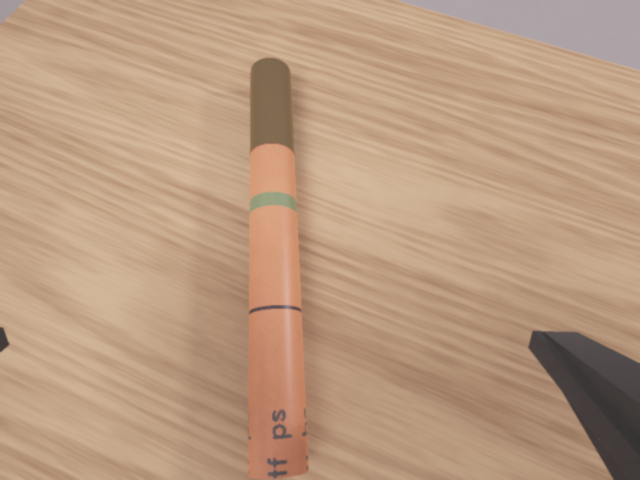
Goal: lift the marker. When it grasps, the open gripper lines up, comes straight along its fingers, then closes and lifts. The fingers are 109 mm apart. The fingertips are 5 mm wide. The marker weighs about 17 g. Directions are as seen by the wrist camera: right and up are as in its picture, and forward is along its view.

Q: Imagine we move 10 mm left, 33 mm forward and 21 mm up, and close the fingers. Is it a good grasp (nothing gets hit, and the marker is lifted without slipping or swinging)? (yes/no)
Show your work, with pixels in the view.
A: Open fingertips: (62, 237) and (435, 239)
Their height above the table: 22 mm
Way in: clear.
Between the pads: nothing. They close 7 mm to the side of it.
Answer: no
